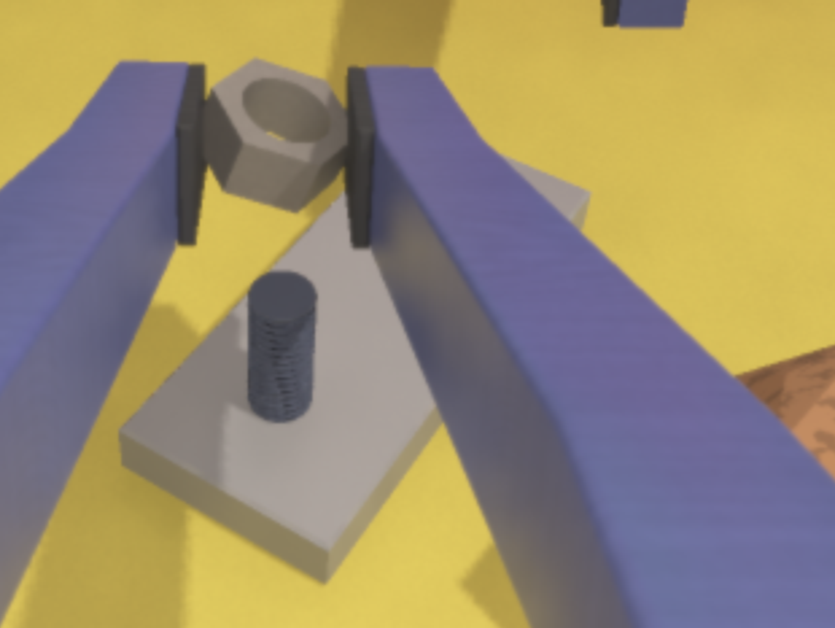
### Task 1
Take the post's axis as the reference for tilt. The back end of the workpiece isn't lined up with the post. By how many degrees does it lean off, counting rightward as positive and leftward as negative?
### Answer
+18.0°

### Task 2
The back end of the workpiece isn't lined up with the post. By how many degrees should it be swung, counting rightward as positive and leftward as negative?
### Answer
-18.0°

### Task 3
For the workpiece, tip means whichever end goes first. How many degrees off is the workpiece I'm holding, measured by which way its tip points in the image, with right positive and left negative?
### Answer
-18.0°

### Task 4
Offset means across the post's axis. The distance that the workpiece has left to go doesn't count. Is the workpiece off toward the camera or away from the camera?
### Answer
toward the camera

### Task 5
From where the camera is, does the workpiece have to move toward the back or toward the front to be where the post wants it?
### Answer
back

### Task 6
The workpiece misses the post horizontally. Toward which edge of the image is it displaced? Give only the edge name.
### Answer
left
